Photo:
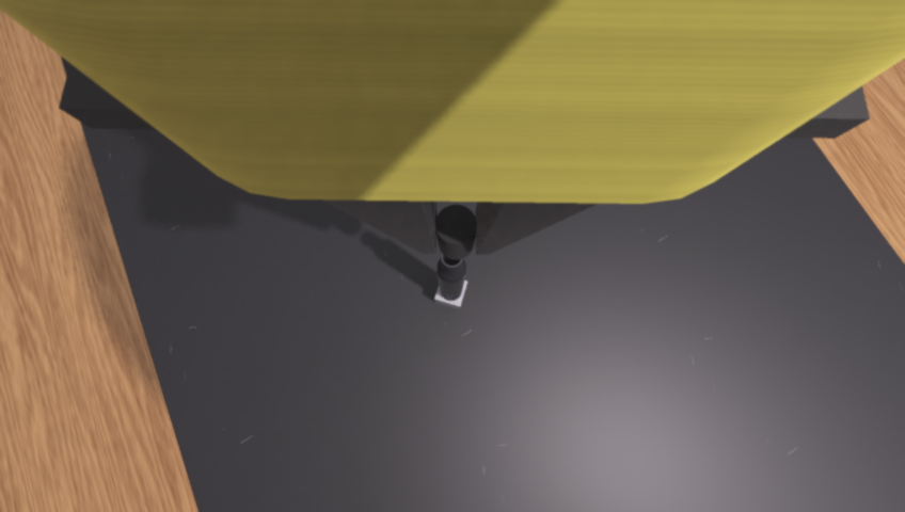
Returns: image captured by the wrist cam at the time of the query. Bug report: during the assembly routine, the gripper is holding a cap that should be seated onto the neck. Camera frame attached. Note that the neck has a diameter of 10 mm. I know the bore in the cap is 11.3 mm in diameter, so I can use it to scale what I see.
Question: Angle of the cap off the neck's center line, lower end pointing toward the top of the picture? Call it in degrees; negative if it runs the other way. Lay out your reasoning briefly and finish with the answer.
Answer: Lower end at [456, 242]
20 mm back along its center line: [456, 226]
If it were straight, that would be at [457, 227]
The difference has a component of 1.1 px toward the top of the picture
At about 2.83 px/mm, that's 1.1 / 2.83 = 0.4 mm
Its back end leans asin(0.4 / 20) = 1° that way, so its lower end points toward the bottom of the picture
Final answer: -1

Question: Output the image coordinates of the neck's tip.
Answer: [452, 256]

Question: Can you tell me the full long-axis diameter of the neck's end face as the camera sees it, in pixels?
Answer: 23

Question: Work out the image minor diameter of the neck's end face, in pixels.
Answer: 22

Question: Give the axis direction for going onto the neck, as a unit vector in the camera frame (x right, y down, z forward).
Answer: [-0.01, 0.23, 0.97]

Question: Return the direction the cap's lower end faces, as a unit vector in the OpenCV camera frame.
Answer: [0.01, 0.25, 0.97]

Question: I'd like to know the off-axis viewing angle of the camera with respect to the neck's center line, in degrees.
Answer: 13

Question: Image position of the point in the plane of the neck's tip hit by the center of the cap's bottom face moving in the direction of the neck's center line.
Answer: [455, 256]
